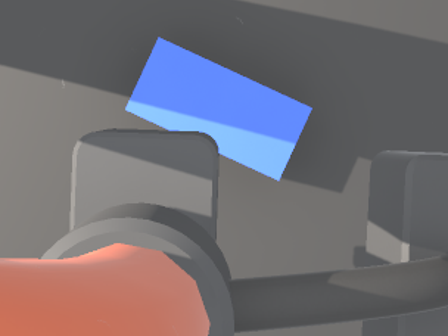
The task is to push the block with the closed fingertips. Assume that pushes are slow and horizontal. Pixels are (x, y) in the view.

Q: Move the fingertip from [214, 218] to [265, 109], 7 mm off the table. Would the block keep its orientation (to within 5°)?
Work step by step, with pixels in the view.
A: In the view, it goes mostly up.
The center of mass is at [218, 108].
The push's line passes right of the center of mass.
Pushing up, right of the center of mass, turns it counterclockwise.
Answer: No.
